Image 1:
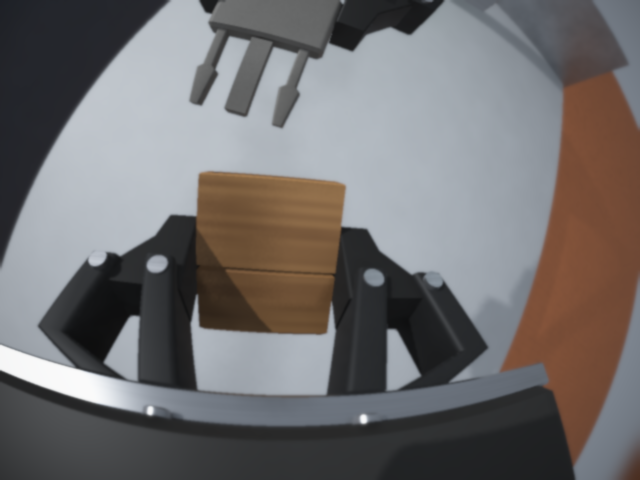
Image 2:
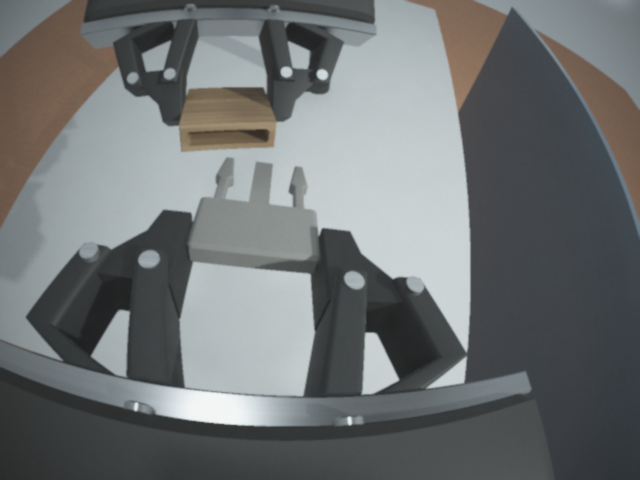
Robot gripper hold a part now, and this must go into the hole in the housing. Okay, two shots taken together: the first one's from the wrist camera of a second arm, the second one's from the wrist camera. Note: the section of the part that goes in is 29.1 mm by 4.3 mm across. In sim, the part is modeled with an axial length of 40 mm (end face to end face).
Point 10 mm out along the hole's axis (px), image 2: [228, 150]
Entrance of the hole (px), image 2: [227, 137]
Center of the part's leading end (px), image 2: [263, 166]
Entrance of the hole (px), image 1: [272, 176]
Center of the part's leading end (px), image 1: [235, 113]

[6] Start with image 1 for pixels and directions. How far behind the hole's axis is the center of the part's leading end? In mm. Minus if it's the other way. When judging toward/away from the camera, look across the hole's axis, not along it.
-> +4.4

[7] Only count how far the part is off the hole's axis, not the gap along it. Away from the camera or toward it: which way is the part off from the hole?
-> away
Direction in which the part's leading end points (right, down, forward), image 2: [-0.07, -0.73, 0.68]
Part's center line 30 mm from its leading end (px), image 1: [274, 16]
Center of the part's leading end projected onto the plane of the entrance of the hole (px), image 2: [258, 144]

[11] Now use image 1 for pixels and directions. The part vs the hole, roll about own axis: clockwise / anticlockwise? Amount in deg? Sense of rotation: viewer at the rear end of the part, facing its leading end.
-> Clockwise, 3°
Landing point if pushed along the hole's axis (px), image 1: [229, 172]
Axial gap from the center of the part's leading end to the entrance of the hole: 15.6 mm
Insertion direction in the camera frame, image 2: [-0.28, -0.72, 0.63]

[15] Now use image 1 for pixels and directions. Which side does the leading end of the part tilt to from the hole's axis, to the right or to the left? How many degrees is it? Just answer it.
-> Left, 12°

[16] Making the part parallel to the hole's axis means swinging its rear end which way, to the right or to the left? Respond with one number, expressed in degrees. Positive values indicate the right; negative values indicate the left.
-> -12

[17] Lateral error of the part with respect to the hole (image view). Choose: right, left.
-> Left
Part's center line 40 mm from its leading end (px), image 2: [252, 260]
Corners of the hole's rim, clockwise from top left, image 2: [186, 132], [269, 129], [268, 142], [187, 146]

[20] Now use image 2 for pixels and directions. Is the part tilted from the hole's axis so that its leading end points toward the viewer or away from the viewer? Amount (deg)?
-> Away, 2°

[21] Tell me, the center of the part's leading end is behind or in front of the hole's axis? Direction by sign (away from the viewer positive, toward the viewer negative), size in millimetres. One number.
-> +5.4

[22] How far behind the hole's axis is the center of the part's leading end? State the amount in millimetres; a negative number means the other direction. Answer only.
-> +5.4
